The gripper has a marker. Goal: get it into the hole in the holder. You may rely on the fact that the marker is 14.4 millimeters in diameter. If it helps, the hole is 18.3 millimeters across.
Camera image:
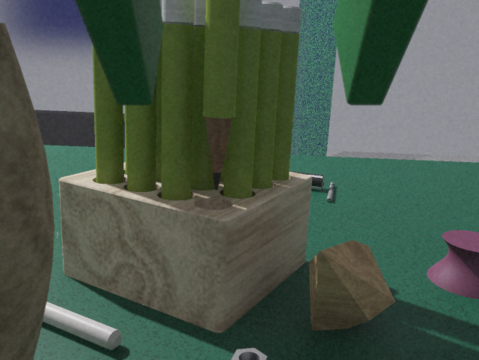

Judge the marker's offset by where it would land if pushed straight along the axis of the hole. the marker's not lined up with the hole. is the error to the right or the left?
to the right

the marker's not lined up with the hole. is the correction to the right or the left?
to the left

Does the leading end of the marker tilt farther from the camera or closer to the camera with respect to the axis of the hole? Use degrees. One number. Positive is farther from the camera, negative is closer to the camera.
0

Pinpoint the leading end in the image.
[216, 189]

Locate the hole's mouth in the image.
[213, 203]

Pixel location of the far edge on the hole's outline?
[213, 197]

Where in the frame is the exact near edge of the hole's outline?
[213, 209]

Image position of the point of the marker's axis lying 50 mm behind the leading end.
[220, 79]

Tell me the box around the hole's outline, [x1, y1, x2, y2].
[193, 197, 232, 209]

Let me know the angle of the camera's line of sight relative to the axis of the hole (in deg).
72°

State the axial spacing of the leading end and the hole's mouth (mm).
7.0 mm

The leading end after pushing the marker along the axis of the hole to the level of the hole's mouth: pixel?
[215, 204]

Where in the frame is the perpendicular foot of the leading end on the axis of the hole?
[214, 189]
